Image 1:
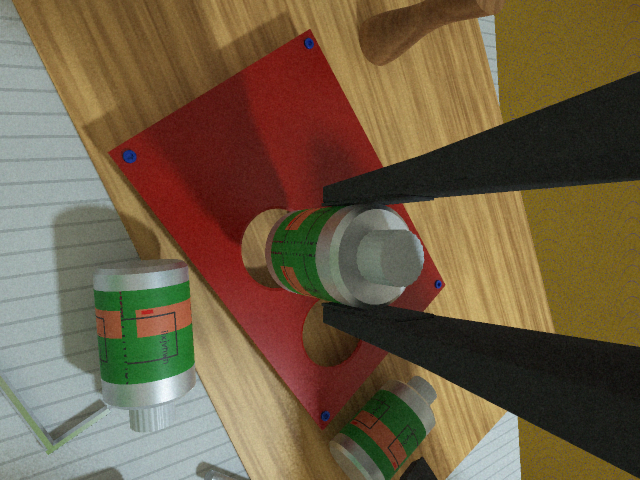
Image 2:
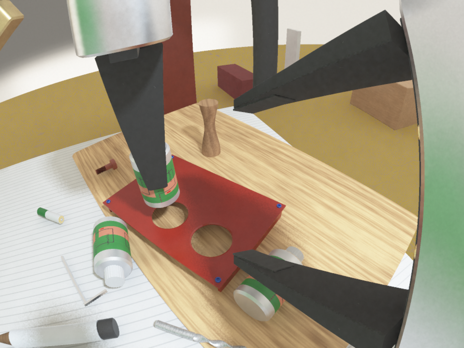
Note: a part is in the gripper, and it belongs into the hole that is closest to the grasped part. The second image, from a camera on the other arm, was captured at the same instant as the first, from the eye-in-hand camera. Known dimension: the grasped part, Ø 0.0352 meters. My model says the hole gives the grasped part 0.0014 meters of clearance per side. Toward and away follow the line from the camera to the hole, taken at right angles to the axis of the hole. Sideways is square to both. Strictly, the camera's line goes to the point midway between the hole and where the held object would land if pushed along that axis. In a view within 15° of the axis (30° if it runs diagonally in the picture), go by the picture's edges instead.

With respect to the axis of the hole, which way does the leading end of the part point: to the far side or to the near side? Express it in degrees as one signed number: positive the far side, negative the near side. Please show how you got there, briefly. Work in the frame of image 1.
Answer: If it were straight, the part would be seen about 31° from end-on
It's seen about 29° from end-on
Its tail end leans 31 - 29 = 2° to the near side, so its leading end points to the far side
Answer: 2
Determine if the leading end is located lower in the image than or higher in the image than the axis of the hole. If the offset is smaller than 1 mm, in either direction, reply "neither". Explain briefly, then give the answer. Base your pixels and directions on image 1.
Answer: Leading end at (301, 251), hole at (279, 248)
Gap along the axis ≈ 25.5 mm
Pushed straight in, it lands at (273, 248)
Its miss has a component of 0.9 px toward the bottom of the picture
Scale that way ≈ 2.11 px/mm
Offset = 0.9 / 2.11 = 0.4 mm
Answer: neither
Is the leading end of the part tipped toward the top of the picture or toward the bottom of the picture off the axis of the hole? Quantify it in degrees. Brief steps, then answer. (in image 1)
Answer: Leading end at (301, 251)
50 mm back along its center line: (373, 256)
If it were straight, that would be at (378, 258)
The difference has a component of 1.7 px toward the top of the picture
At about 3.01 px/mm, that's 1.7 / 3.01 = 0.6 mm
Its tail end leans asin(0.6 / 50) = 1° that way, so its leading end points toward the bottom of the picture
Answer: down, 1°
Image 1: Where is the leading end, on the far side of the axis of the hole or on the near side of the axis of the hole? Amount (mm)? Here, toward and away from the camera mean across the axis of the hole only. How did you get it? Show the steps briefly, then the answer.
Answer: Image 1: leading end at (301, 251), hole at (279, 248)
Image 2: leading end at (162, 196), hole at (169, 213)
Let g be the gap along the axis, d the offset away from image 1's camera, and s the offset downward in image 1
s ≈ 0.4 mm
In image 1 it looks 9.4 mm out along the axis: 0.48 g + 0.88 d = 9.4
In image 2 it looks 17.9 mm out along the axis: 0.7 g - 0.1 d - 0.7 s = 17.9
Solving: g = 25.5 mm, d = -3.2 mm
Answer: near side, 3.2 mm
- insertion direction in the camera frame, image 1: [-0.55, -0.03, 0.83]
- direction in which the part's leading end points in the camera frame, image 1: [-0.51, -0.01, 0.86]
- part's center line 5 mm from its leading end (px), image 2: (160, 192)
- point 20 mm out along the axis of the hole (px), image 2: (166, 199)
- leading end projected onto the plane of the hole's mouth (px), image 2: (166, 214)
